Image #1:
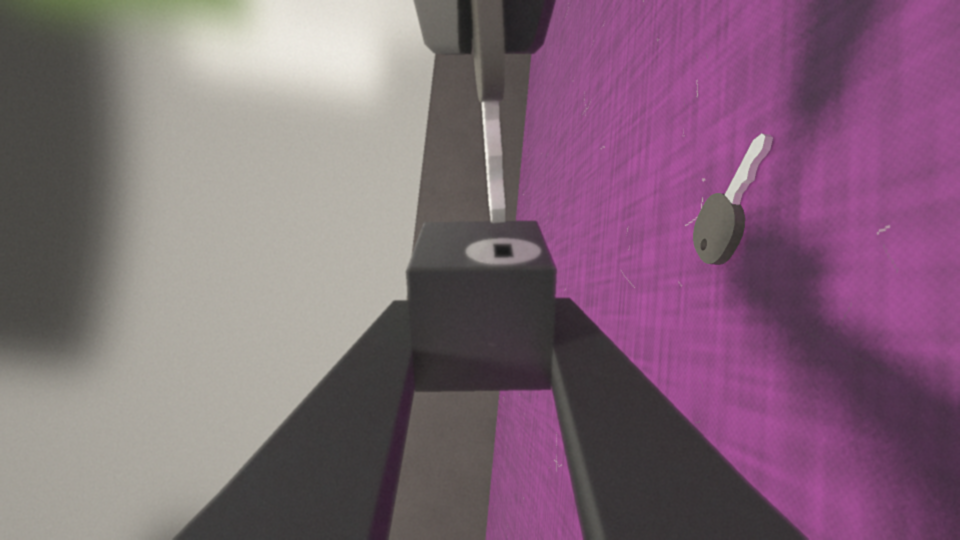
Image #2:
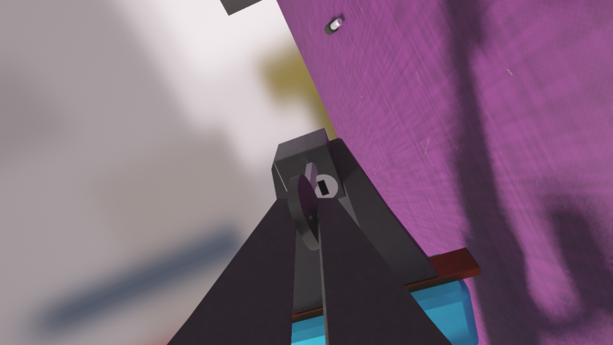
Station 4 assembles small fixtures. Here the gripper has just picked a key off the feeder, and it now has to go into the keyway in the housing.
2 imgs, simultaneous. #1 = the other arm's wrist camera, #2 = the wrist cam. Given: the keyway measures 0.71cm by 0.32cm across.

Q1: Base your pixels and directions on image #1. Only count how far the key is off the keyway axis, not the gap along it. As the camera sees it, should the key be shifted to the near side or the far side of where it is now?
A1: the near side

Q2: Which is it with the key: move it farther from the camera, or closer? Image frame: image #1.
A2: Move it closer to the camera, 11.2 mm.

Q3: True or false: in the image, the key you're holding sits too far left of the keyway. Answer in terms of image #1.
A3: True

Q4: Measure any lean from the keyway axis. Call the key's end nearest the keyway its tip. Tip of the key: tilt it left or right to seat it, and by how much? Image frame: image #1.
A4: Left by 3°

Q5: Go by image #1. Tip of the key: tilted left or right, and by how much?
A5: Right by 3°
